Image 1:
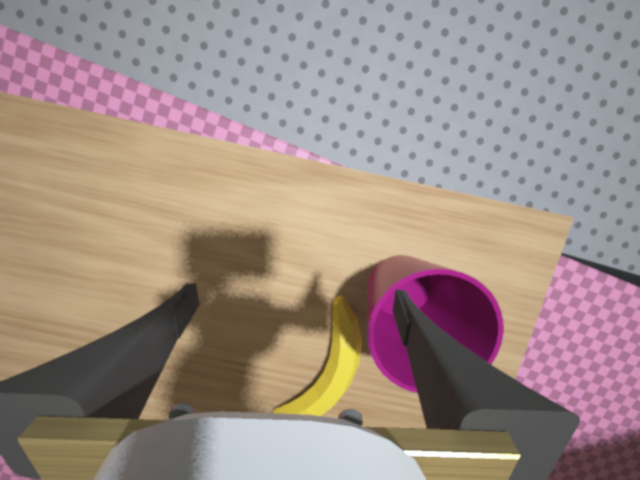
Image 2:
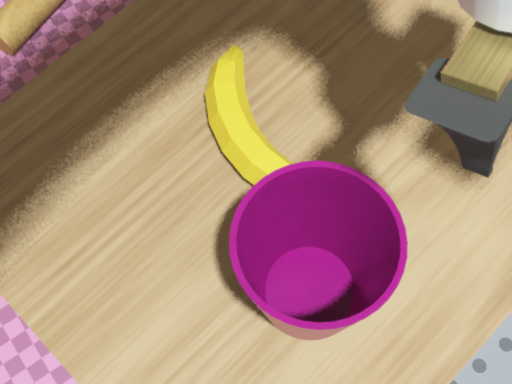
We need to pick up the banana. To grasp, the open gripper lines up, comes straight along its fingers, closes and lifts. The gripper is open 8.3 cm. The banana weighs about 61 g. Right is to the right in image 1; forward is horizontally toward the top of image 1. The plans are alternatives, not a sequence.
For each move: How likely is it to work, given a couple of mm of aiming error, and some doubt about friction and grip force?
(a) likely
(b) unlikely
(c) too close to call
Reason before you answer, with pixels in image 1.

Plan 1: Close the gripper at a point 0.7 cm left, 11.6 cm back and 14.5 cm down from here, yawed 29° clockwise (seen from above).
Open fingertips: [264, 336] and [340, 378]
Their height above the table: 1.2 cm
Way in: a finger hits the banana at [337, 394].
Answer: b

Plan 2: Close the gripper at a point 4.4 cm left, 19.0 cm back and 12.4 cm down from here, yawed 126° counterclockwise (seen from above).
Open fingertips: [235, 411] and [288, 475]
Their height above the table: 3.4 cm
Way in: clear.
Between the pads: nothing. They close 3.7 cm to the side of it.
Answer: b

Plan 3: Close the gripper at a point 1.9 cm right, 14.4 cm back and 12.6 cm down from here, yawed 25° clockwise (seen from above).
Open fingertips: [289, 378] and [370, 416]
Their height above the table: 3.1 cm
Way in: clear.
Between the pads: nothing. They close 0.5 cm short of it.
Answer: b
